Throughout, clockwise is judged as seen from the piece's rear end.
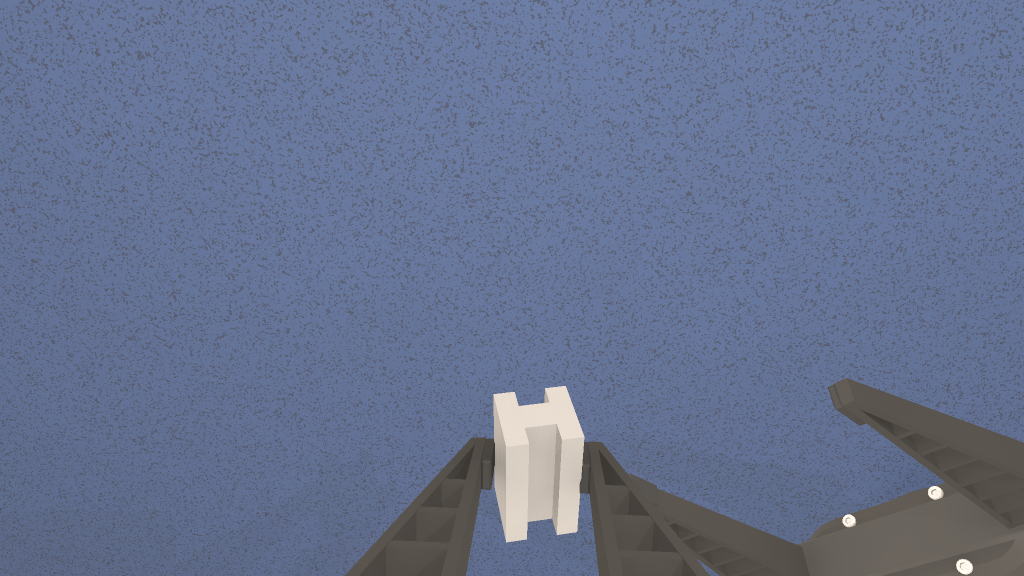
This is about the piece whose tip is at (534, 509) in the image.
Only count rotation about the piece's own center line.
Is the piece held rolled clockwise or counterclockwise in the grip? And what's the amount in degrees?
Counterclockwise, 13°
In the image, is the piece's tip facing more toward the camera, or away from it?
Away
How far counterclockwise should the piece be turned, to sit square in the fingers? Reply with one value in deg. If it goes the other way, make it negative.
-13
